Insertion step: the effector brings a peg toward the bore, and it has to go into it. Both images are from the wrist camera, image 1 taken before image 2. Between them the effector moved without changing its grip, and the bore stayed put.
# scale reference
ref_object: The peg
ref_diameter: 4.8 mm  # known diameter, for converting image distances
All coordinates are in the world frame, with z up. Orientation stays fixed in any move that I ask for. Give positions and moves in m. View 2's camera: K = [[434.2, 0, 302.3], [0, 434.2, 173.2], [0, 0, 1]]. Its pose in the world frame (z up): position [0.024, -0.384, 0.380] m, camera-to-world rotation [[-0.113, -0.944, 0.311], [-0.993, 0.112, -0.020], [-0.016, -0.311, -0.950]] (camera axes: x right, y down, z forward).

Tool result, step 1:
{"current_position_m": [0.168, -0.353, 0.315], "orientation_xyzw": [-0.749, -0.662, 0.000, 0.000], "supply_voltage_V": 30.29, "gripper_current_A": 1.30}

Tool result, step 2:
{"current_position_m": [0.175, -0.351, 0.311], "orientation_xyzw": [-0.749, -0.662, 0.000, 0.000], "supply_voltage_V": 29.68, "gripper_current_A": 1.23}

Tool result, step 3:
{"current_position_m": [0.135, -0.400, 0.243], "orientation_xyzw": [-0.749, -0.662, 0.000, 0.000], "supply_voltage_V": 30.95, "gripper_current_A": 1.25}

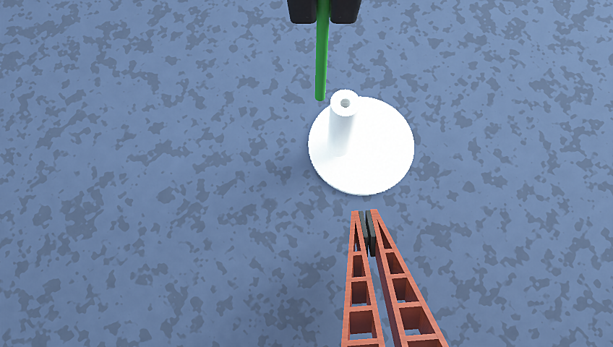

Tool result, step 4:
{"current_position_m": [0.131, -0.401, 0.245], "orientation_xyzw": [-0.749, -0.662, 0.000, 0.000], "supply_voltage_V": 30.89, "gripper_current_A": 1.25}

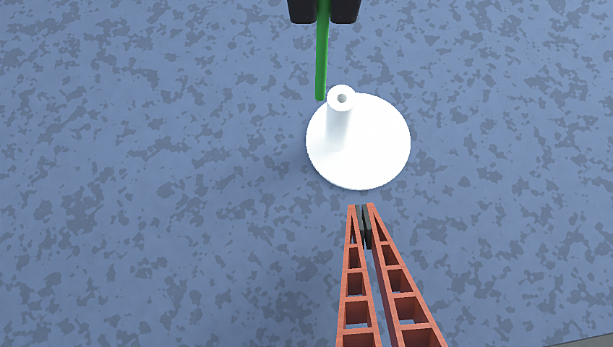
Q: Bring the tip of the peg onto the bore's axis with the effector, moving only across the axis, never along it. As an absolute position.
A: [0.136, -0.413, 0.245]
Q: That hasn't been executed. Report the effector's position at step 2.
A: [0.175, -0.351, 0.311]
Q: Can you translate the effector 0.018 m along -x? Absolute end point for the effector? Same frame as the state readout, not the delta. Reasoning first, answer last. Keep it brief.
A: Now at [0.131, -0.401, 0.245]
Move by [-0.018, 0.000, 0.000]
x: 0.131 - 0.018 = 0.113
y: -0.401 + 0.000 = -0.401
z: 0.245 + 0.000 = 0.245
Answer: [0.113, -0.401, 0.245]
